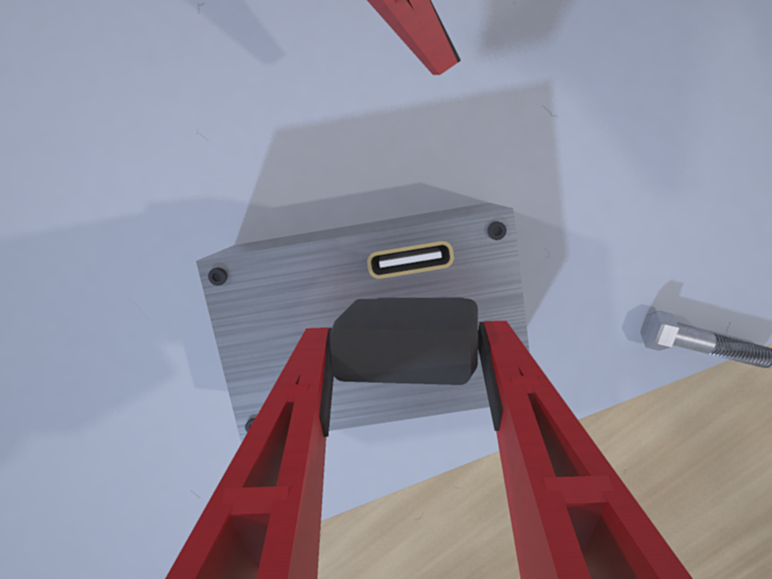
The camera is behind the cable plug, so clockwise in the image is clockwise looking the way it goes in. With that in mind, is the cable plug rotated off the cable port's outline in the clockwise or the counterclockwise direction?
It's rotated off in the clockwise direction.

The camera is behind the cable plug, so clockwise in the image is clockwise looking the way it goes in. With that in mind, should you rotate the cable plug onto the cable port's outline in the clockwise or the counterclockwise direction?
Rotate it in the counterclockwise direction.

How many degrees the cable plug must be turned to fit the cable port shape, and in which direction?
7° counterclockwise

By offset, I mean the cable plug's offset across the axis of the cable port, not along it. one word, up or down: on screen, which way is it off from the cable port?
down

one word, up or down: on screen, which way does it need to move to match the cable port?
up

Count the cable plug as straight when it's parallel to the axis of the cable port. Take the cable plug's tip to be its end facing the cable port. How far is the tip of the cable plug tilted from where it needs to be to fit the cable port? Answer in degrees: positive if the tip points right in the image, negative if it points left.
+10°

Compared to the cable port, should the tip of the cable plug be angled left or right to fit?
Left.

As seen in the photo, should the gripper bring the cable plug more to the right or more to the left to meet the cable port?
It should bring it more to the left.

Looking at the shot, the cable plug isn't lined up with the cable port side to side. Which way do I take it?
Left
